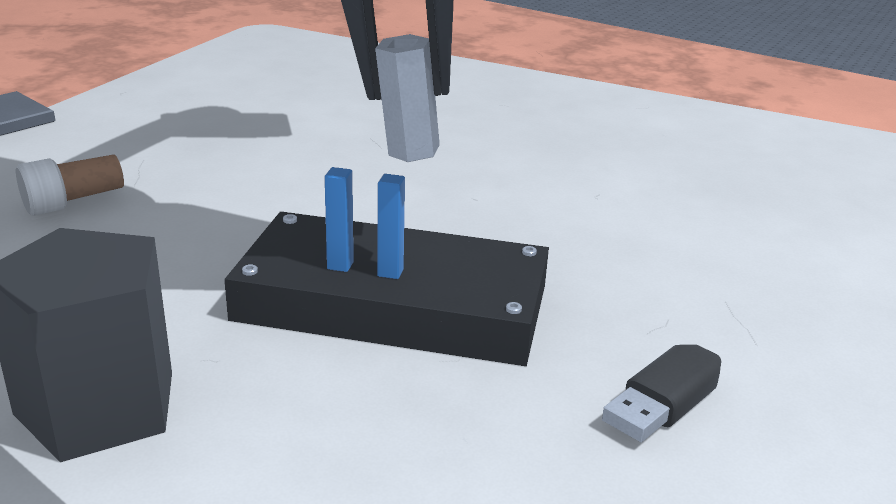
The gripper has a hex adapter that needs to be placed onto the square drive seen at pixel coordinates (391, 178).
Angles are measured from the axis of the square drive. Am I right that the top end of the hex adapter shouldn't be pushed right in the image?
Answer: No
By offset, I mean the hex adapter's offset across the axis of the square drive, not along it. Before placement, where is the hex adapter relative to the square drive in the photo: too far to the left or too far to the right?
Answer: It's too far to the right.
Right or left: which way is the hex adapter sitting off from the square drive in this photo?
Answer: right
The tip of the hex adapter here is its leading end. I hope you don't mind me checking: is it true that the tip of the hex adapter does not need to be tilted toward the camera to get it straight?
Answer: No
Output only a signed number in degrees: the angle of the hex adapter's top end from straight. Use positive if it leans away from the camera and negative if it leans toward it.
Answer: -1.9
